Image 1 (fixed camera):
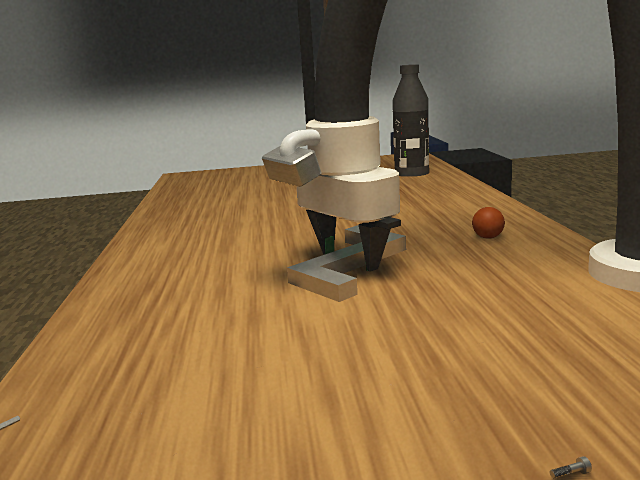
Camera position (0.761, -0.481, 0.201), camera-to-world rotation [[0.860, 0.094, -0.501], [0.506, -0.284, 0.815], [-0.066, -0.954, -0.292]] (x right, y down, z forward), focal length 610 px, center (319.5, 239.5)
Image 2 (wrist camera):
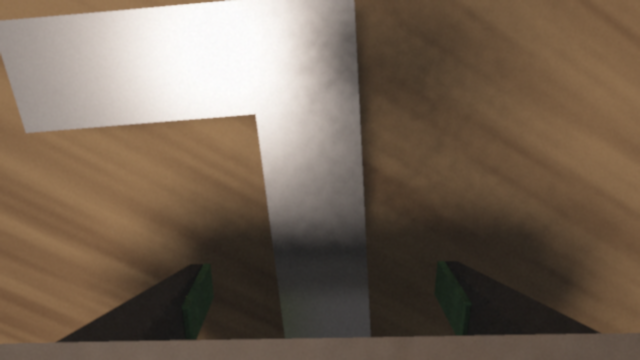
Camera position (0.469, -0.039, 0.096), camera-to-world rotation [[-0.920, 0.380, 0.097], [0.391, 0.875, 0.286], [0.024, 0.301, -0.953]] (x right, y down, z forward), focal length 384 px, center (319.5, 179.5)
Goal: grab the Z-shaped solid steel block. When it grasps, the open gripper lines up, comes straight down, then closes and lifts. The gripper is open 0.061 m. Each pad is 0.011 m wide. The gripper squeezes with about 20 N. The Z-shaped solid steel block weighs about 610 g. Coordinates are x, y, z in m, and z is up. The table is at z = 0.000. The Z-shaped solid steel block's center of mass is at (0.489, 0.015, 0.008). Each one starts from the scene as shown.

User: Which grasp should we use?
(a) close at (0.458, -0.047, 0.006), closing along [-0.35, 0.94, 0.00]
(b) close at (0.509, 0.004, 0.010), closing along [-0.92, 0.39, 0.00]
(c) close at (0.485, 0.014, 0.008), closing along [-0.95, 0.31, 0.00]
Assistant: (c)

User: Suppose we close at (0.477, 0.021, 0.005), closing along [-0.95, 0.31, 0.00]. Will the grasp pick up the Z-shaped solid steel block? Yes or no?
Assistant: Yes
